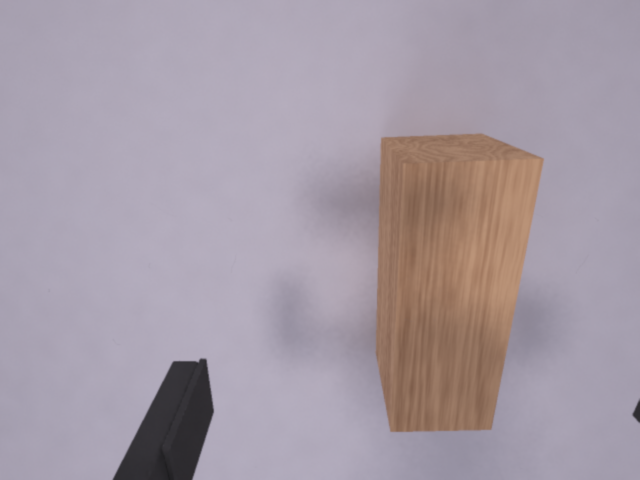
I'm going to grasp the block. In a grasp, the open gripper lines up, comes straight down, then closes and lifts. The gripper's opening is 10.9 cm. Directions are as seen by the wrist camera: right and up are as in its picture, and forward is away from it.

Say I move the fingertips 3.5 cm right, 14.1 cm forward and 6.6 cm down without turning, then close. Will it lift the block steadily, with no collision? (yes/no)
no
